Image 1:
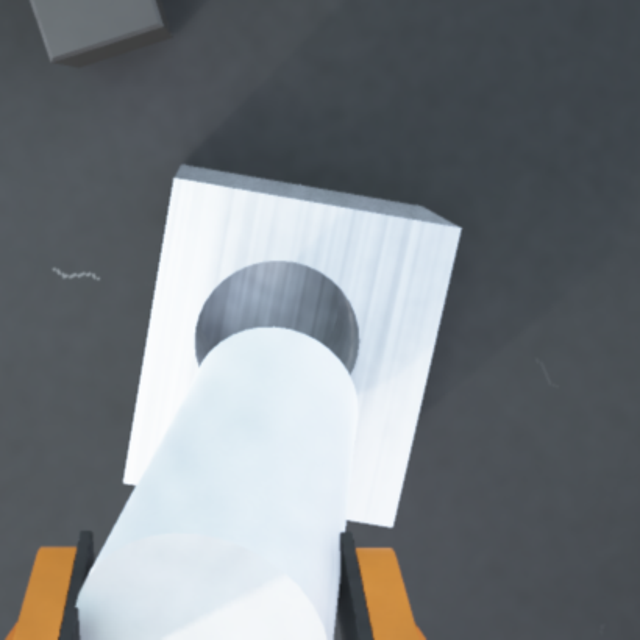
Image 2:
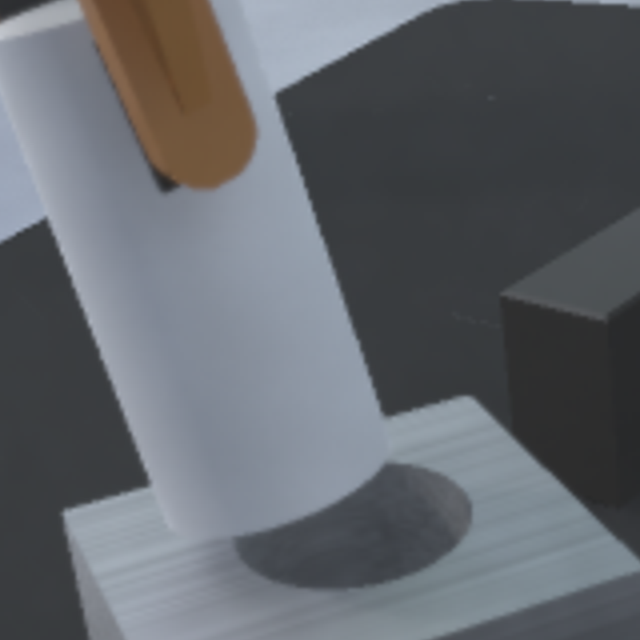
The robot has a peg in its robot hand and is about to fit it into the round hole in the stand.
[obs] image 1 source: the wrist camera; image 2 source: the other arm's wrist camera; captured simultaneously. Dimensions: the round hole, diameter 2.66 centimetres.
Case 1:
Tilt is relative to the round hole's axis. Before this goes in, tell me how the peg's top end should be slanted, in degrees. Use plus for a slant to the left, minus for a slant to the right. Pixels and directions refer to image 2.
-10°
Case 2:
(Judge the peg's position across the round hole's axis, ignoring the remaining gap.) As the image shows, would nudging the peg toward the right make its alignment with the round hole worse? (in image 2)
No
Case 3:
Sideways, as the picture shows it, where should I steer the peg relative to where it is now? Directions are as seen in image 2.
Further right
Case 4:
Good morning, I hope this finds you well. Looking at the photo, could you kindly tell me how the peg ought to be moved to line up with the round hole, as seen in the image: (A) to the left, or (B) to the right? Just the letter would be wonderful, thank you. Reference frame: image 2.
B
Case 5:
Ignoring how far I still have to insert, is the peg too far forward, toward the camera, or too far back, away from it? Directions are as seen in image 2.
It's too far forward.
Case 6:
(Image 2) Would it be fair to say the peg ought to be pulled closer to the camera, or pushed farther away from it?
pushed
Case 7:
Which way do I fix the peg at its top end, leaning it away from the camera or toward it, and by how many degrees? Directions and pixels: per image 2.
Toward the camera, 8°
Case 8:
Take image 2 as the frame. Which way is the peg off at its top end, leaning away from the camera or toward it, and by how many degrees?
Away from the camera, 8°
